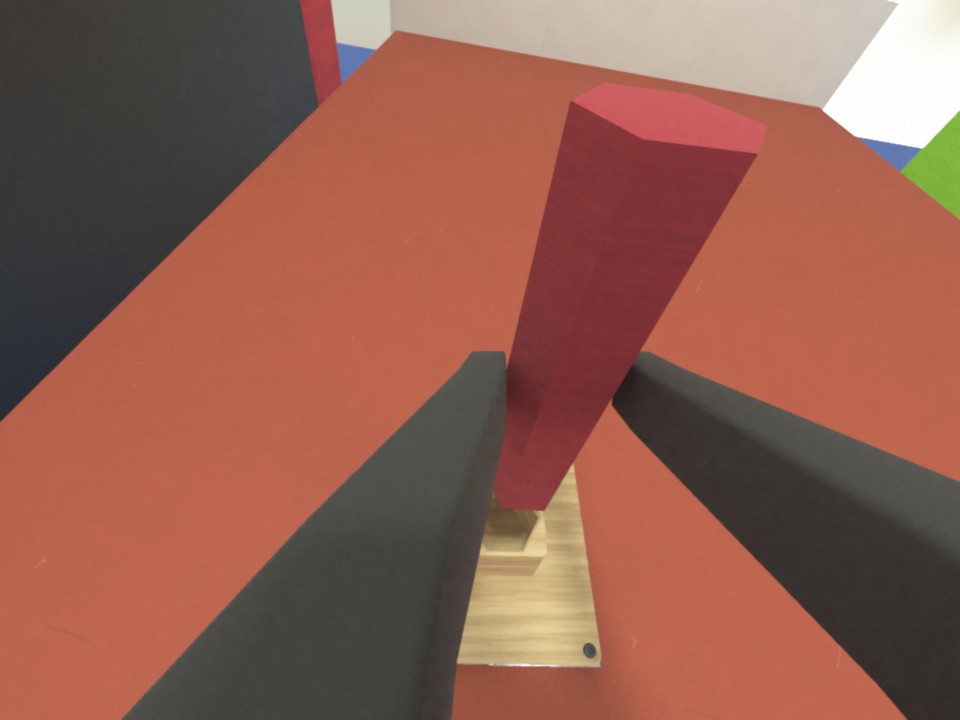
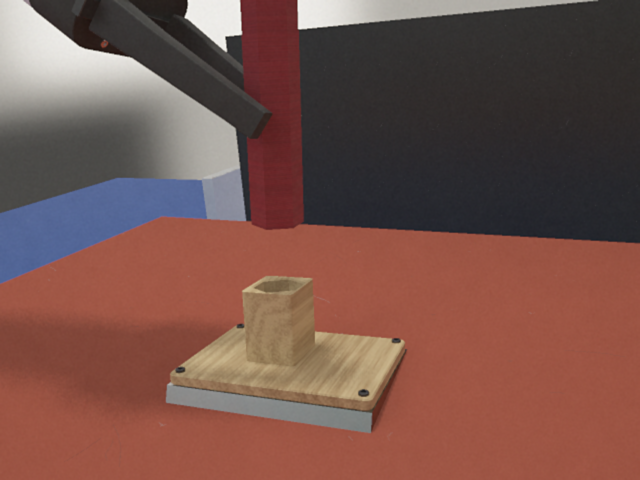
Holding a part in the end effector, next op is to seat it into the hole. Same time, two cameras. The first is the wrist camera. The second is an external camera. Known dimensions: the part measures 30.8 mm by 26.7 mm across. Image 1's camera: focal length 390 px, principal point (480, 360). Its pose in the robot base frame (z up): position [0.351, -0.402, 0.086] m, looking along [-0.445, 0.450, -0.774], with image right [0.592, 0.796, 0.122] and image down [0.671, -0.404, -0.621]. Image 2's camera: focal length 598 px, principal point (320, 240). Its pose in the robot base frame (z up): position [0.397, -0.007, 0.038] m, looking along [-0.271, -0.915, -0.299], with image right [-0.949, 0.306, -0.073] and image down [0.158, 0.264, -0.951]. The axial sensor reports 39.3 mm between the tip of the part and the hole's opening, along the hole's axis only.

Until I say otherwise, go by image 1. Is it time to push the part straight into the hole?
No. Swing the part's back end 4° left and 4° towards the camera, pivoting on its tip. Shift the part 3.3 mm left and 4.8 mm towards the camera. Then guide it straight in.
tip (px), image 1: (521, 475)
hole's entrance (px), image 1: (503, 517)
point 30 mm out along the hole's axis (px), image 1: (508, 493)
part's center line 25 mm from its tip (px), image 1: (535, 442)
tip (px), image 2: (277, 223)
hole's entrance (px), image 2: (278, 284)
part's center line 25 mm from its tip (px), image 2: (276, 181)
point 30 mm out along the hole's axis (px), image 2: (275, 236)
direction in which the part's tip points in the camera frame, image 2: [0.02, 0.95, 0.30]
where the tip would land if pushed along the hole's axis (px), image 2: (281, 287)
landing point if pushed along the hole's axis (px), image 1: (513, 508)
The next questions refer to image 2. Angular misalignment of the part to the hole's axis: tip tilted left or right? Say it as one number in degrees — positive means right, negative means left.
-1
